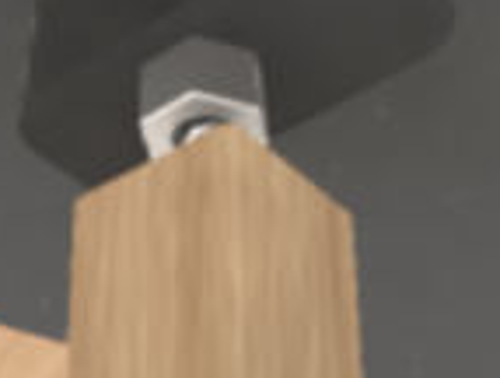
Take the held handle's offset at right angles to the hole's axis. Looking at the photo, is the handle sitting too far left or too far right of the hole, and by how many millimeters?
Too far right, 1 mm
